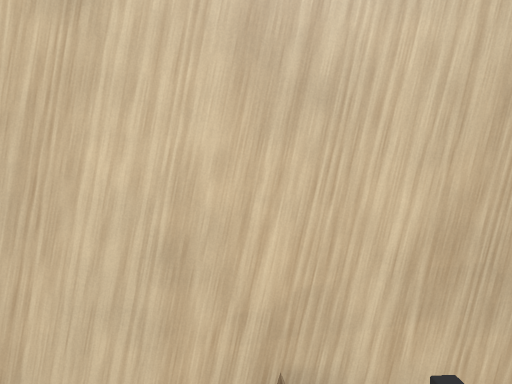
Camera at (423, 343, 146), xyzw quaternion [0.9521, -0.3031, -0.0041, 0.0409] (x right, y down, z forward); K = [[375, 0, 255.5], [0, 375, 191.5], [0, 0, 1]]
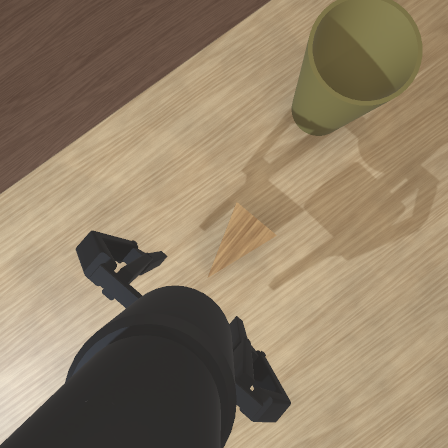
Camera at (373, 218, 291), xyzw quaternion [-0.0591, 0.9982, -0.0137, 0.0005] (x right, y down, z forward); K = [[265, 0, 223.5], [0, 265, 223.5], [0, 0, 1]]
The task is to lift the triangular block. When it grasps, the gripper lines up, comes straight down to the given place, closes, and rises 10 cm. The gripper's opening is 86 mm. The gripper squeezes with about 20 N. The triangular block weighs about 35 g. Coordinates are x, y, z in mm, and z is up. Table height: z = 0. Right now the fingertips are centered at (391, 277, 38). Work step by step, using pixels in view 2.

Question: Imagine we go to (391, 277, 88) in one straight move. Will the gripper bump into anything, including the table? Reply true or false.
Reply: Path of the gripper's tip: (197, 290) to (191, 305)
Height above the table: 38 mm to 88 mm
Nothing is in the way.
Answer: false
